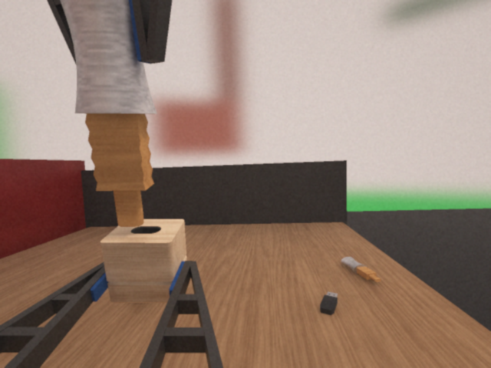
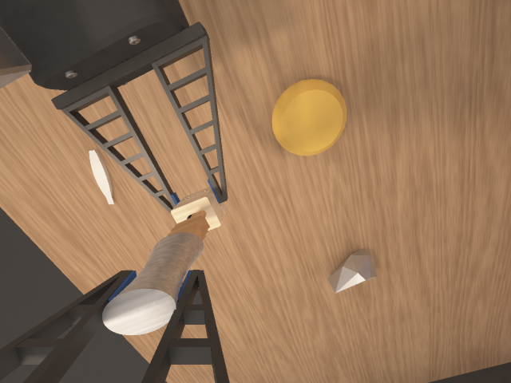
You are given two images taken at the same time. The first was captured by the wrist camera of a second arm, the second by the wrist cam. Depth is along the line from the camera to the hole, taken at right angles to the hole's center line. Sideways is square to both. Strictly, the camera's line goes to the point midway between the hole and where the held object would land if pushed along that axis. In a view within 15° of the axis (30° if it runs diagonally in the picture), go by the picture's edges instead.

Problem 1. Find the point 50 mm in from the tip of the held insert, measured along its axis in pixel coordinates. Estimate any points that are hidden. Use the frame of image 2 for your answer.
[165, 269]
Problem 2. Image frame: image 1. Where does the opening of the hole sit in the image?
[146, 229]
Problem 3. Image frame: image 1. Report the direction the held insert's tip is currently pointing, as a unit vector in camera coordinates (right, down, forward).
[0.00, 0.97, 0.26]
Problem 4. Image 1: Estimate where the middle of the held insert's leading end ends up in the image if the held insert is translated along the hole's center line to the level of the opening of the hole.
[132, 232]
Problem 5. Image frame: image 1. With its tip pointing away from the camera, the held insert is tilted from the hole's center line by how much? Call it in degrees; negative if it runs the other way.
0
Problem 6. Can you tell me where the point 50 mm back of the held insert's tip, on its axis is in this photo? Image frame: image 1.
[111, 67]
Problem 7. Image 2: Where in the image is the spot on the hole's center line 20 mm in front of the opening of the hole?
[185, 235]
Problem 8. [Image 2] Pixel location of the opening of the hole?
[195, 218]
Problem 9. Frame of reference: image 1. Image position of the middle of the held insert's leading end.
[131, 224]
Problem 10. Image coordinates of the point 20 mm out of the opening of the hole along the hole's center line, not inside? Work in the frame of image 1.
[140, 175]
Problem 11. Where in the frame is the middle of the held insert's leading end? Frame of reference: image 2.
[199, 215]
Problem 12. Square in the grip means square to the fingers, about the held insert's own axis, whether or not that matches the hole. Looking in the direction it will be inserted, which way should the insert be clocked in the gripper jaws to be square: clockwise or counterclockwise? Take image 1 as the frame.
Clockwise
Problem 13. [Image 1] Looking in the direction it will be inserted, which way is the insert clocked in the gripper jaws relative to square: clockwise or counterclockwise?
Counterclockwise
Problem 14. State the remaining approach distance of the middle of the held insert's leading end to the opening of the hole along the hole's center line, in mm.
3.0 mm
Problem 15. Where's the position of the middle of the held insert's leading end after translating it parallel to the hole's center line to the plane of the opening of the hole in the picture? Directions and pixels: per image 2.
[200, 212]
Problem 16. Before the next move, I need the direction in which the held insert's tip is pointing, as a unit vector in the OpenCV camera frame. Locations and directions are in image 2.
[0.04, -0.31, 0.95]
